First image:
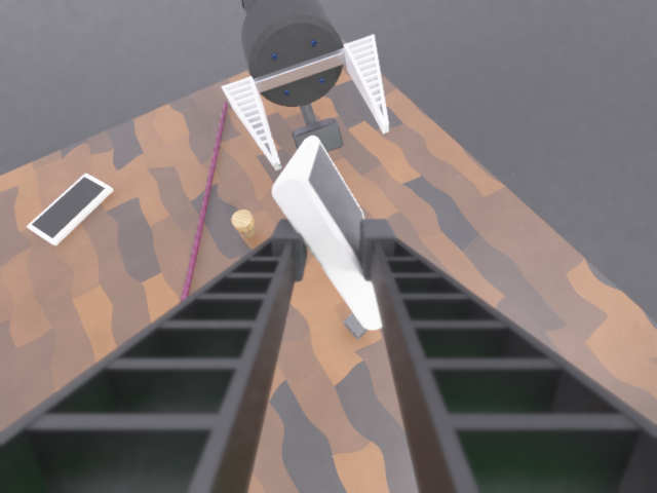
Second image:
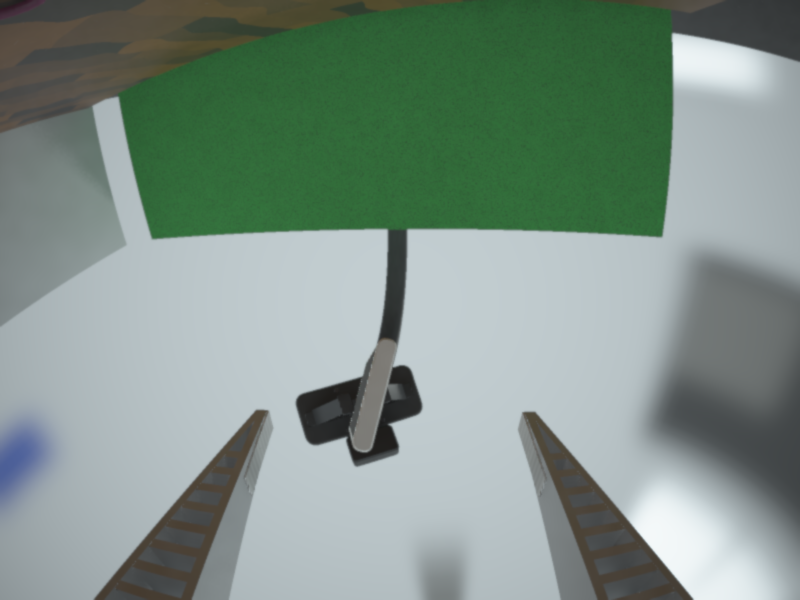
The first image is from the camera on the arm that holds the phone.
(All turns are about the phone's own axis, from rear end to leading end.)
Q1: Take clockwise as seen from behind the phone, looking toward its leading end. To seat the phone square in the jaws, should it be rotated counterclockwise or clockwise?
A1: Clockwise

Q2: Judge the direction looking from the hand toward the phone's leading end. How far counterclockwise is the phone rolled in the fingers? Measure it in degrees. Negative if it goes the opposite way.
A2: +31

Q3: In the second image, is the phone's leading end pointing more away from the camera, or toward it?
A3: Toward
